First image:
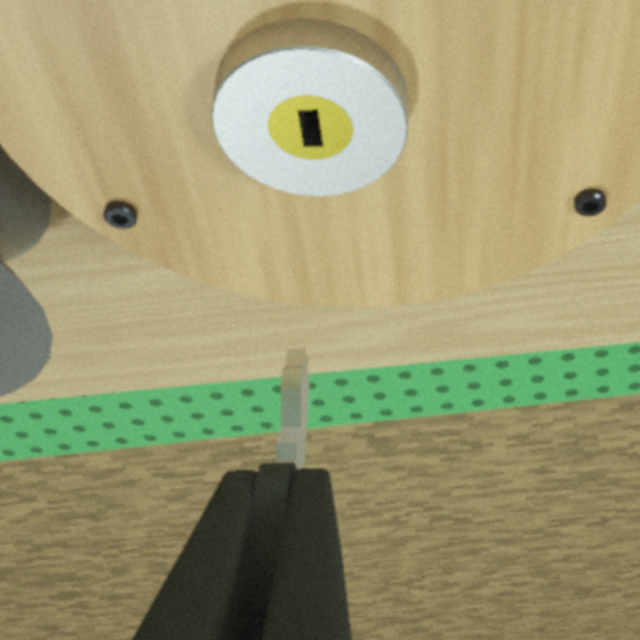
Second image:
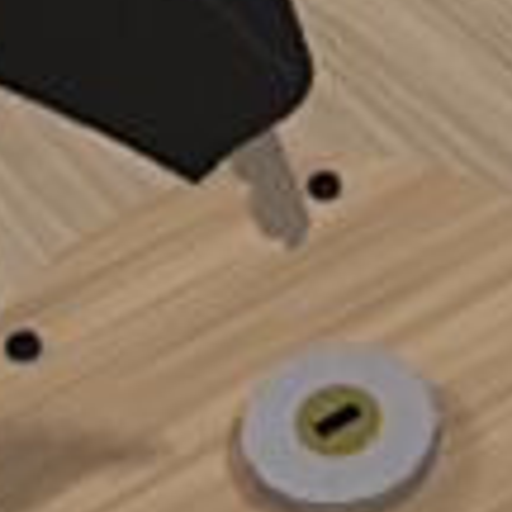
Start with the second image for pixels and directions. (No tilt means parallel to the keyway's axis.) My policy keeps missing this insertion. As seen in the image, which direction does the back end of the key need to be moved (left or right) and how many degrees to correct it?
Right, 5 degrees
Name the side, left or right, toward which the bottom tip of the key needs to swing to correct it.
left
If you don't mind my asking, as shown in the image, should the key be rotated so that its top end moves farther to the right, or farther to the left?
Its top end should move 5° farther to the right.
